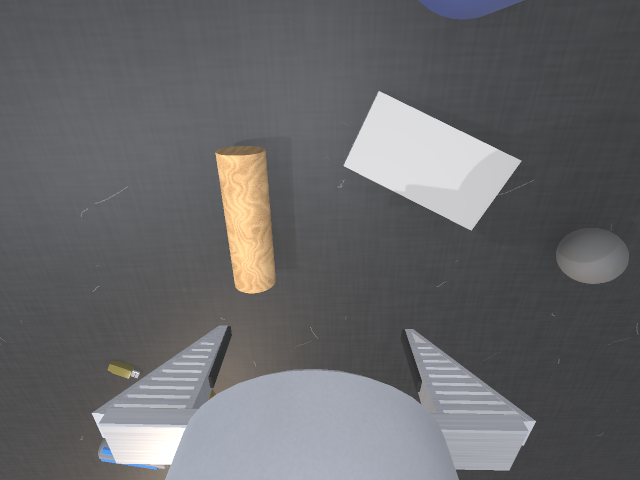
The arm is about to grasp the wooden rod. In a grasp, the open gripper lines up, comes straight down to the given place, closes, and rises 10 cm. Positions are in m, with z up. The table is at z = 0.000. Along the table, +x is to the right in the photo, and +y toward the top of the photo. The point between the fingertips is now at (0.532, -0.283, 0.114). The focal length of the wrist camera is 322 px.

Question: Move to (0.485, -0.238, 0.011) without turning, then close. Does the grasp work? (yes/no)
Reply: yes

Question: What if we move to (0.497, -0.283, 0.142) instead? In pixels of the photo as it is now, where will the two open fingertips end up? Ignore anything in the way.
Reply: (115, 385) and (322, 389)

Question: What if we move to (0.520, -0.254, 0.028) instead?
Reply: (241, 200) and (358, 203)
